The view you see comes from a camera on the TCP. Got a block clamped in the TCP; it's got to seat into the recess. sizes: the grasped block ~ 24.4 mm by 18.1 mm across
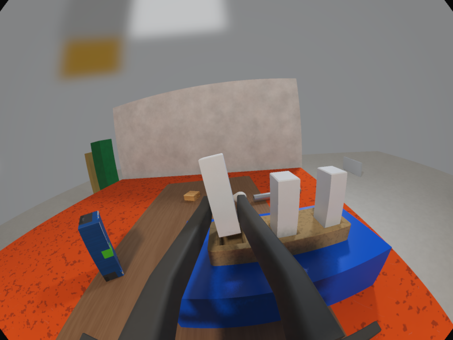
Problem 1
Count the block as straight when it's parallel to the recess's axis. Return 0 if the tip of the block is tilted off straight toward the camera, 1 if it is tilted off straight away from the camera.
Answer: 0
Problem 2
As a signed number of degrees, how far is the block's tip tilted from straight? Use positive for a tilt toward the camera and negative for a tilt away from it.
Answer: +7°
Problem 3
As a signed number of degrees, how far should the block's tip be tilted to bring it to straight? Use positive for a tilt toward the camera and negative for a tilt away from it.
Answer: -7°
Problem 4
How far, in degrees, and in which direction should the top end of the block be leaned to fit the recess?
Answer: 8° to the right
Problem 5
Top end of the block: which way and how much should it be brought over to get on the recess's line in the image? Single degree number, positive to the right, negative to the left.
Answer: 8°
